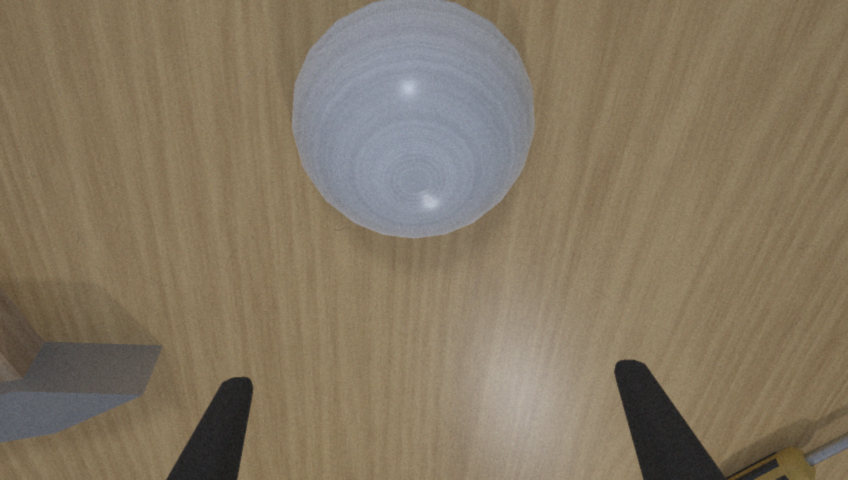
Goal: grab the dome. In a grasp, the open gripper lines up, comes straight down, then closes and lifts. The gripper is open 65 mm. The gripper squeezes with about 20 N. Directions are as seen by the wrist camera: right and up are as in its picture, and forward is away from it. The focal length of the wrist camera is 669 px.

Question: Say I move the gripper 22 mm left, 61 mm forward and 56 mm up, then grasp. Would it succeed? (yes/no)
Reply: no

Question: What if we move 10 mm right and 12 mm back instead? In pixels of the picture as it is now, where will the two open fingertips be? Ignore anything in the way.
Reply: [293, 399] and [694, 381]

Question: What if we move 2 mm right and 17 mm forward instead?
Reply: [284, 366] and [601, 352]

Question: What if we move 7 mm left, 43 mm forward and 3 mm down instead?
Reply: [267, 358] and [534, 346]

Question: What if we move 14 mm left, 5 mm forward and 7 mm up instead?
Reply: [184, 342] and [530, 326]

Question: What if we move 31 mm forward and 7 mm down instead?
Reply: [287, 387] and [575, 374]

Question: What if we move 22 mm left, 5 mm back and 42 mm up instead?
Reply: [114, 147] and [493, 129]
